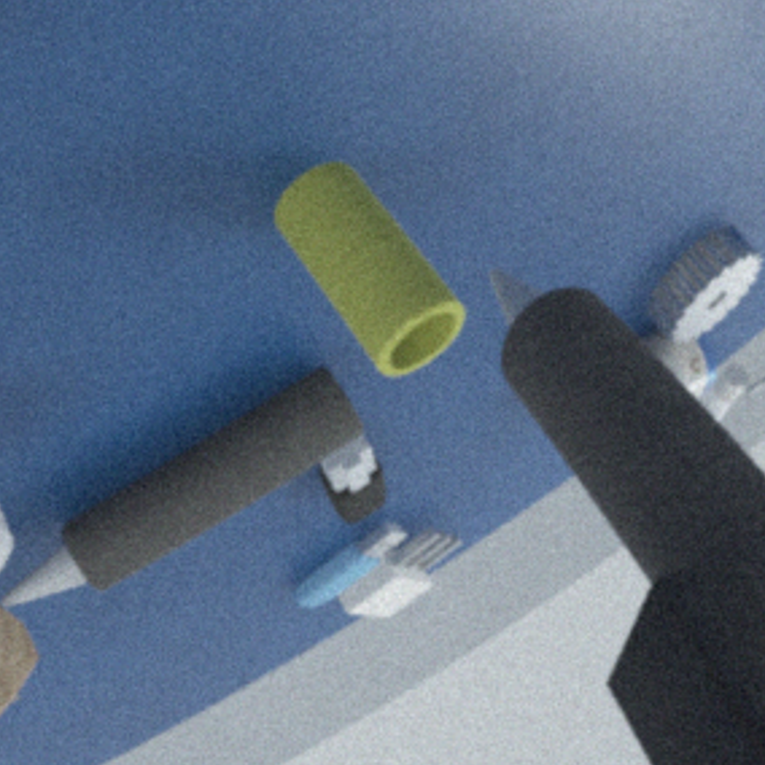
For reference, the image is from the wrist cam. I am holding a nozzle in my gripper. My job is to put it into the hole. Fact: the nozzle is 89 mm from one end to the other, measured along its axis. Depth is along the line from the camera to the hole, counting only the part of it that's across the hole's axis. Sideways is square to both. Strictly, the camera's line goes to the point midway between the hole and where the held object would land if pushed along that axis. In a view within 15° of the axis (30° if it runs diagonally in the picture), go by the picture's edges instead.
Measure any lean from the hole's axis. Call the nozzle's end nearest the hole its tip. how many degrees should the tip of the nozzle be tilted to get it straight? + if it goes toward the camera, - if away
+29°
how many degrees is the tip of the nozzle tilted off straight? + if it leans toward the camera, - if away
-29°
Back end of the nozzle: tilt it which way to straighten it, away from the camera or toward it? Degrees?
Away from the camera, 29°
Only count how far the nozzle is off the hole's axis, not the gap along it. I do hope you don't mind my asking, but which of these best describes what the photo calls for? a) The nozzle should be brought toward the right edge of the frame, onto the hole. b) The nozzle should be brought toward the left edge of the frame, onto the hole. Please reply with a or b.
b
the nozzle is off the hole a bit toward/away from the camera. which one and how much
toward, 8 mm
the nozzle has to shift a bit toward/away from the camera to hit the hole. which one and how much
away, 8 mm
